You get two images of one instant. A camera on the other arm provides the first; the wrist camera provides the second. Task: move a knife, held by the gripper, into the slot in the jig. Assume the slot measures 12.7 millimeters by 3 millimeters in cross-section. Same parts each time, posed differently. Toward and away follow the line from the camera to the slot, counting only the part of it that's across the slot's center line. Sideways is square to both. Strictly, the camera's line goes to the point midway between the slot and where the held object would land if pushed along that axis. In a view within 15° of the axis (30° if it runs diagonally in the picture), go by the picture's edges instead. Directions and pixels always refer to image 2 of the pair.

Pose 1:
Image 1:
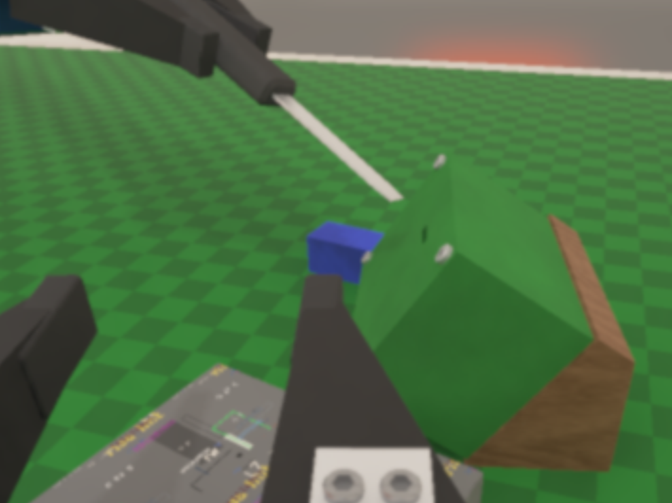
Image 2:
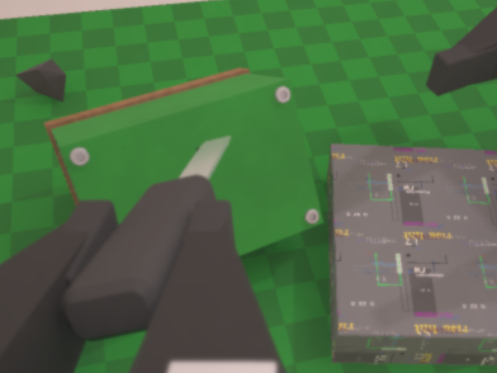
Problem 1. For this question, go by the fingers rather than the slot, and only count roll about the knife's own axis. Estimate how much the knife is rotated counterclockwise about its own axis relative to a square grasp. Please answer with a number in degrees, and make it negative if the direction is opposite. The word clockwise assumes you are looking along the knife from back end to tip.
13
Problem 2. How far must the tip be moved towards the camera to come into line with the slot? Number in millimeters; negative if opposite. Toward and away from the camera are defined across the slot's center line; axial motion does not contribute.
-4
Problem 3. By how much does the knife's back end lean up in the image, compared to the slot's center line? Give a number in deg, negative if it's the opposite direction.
-19
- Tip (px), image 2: [218, 139]
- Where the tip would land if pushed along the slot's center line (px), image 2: [206, 134]
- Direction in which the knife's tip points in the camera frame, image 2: [0.02, -0.39, 0.92]
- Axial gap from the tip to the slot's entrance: 16 mm

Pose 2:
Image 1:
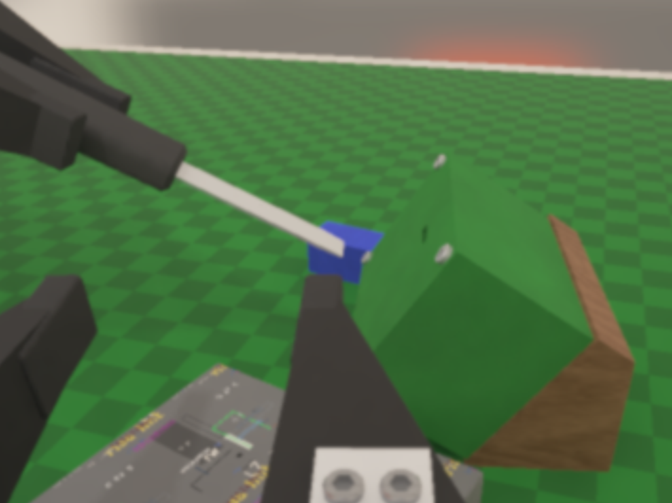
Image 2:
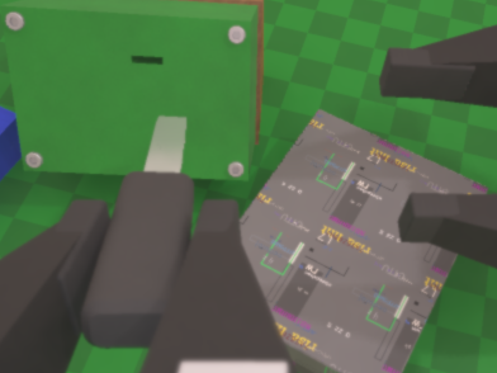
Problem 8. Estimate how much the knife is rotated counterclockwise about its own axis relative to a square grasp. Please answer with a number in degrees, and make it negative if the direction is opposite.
-7
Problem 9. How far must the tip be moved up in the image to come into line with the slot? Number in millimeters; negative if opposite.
17
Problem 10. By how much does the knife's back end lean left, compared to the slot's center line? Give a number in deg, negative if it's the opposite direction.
-6
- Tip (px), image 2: [172, 117]
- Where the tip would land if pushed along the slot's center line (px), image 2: [182, 101]
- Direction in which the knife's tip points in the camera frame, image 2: [-0.15, -0.48, 0.86]
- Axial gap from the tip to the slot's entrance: 25 mm
